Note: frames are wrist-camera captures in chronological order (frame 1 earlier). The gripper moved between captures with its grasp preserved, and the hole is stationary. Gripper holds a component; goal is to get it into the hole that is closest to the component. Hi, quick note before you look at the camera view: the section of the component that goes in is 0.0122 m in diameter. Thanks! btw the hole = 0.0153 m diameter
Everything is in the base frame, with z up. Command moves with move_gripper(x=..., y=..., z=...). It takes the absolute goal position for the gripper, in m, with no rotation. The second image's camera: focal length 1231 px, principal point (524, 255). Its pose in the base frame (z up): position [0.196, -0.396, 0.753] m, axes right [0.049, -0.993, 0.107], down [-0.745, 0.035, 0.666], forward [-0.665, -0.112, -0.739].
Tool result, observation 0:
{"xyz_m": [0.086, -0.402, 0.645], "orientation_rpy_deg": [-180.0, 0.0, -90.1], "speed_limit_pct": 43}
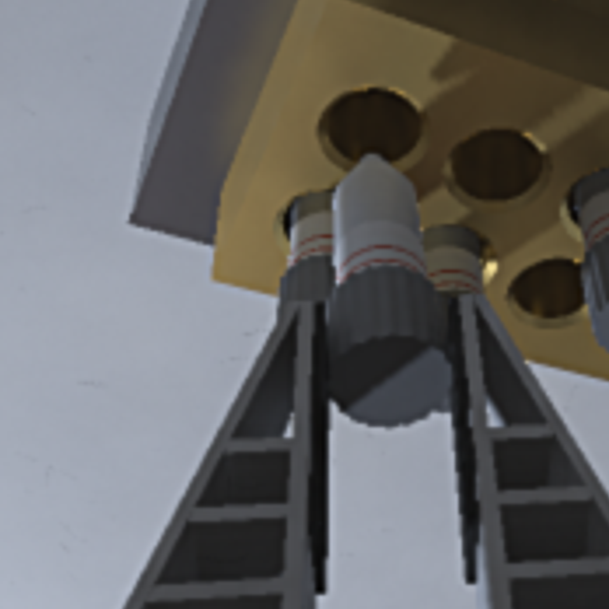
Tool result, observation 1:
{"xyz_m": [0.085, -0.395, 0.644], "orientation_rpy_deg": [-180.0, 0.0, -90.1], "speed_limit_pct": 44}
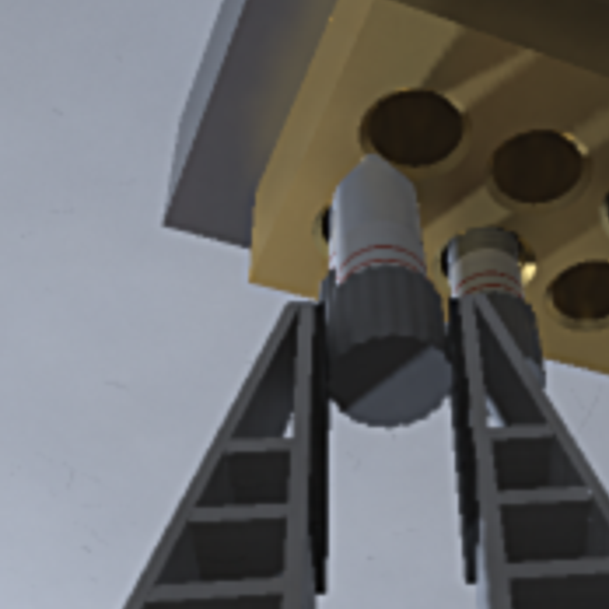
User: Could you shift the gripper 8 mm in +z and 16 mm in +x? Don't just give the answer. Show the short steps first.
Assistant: Now at [0.085, -0.395, 0.644]
Move by [0.016, 0.000, 0.008]
x: 0.085 + 0.016 = 0.101
y: -0.395 + 0.000 = -0.395
z: 0.644 + 0.008 = 0.652
So: move_gripper(x=0.101, y=-0.395, z=0.652)
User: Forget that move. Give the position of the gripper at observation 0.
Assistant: [0.086, -0.402, 0.645]
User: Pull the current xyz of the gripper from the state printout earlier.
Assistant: [0.085, -0.395, 0.644]
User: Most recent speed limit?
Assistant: 44%
